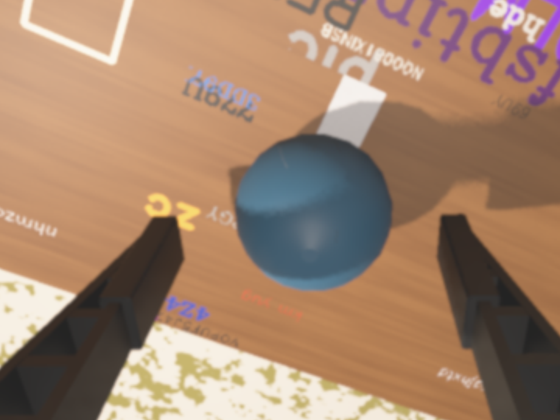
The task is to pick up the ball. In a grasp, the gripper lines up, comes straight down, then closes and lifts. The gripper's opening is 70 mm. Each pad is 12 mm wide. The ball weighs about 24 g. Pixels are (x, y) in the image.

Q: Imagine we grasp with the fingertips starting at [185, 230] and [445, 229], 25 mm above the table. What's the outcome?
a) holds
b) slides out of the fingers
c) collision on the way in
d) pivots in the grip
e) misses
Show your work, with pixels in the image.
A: Way in: clear.
The fingers overlap it by 17 mm from their tips.
Width at the pads: 40 mm
Once gripped, the pads press on it about 10° from head-on.
Weight: about 24 g
Center of mass: [314, 211], 3 mm horizontally from the middle of where it's gripped
The pads can hold that.
Answer: a
